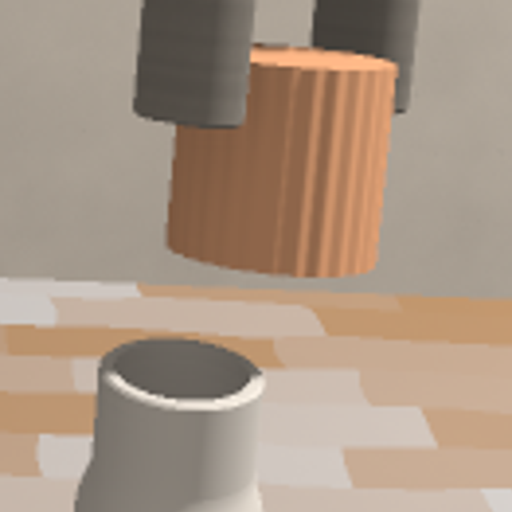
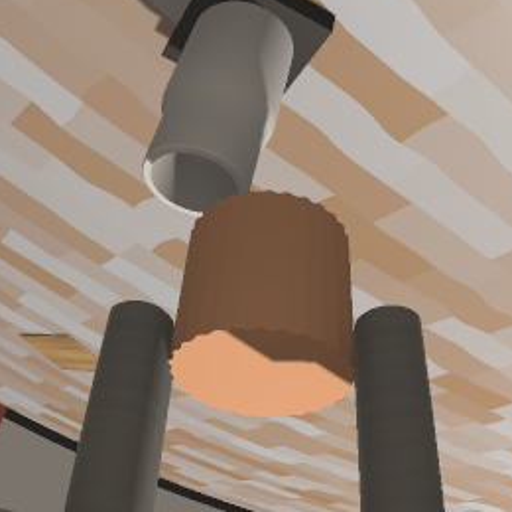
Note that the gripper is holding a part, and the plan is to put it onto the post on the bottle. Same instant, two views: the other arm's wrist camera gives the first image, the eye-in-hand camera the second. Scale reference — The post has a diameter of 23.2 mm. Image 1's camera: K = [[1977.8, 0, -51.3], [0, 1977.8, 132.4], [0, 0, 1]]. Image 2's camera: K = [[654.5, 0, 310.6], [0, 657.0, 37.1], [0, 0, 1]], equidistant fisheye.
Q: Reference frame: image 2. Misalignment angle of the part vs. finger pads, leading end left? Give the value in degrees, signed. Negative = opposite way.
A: 0
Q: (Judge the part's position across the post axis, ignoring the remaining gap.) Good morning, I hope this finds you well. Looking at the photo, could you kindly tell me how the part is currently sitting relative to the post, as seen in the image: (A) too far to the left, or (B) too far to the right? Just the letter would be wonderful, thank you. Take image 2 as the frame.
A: B
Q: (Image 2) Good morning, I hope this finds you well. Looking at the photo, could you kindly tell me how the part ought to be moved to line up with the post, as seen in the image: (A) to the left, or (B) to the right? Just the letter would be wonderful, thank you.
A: A
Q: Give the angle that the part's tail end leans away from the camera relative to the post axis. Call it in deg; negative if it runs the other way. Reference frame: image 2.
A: -8
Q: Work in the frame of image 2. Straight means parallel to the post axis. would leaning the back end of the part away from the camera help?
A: yes
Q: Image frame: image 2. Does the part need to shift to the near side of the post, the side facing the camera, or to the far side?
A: far
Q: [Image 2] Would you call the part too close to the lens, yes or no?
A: Yes
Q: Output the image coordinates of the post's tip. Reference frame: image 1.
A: (181, 370)
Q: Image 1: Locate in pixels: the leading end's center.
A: (269, 253)
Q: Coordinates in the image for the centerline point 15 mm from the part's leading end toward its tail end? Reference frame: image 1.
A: (279, 150)
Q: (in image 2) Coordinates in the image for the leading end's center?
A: (269, 246)
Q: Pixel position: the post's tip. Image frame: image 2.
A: (193, 184)
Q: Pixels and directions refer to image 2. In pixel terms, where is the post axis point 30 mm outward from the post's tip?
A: (152, 307)
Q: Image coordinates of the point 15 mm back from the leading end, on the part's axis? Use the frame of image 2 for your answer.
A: (265, 310)
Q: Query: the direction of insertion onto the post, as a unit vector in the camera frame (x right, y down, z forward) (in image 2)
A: [0.13, -0.59, 0.79]
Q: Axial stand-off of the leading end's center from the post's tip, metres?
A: 0.0132 m
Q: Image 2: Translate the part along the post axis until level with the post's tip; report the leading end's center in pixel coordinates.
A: (281, 194)
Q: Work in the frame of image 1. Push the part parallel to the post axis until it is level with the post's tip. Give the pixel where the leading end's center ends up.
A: (260, 336)
